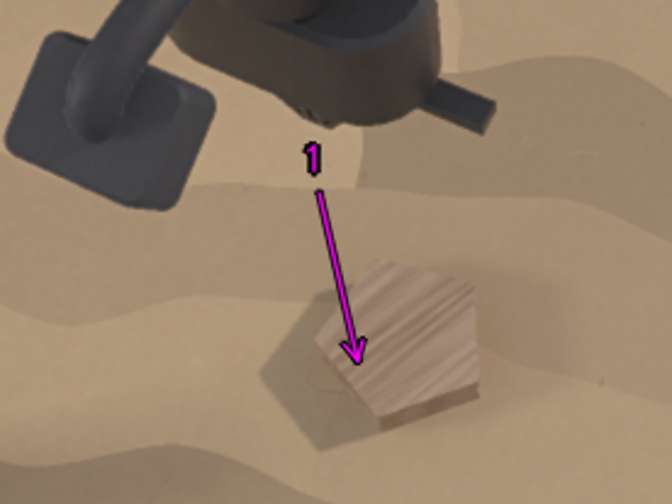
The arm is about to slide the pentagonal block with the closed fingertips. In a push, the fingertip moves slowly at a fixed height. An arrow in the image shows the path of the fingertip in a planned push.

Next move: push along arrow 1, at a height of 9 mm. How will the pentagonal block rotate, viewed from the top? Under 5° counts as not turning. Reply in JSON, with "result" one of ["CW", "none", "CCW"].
{"result": "CCW"}
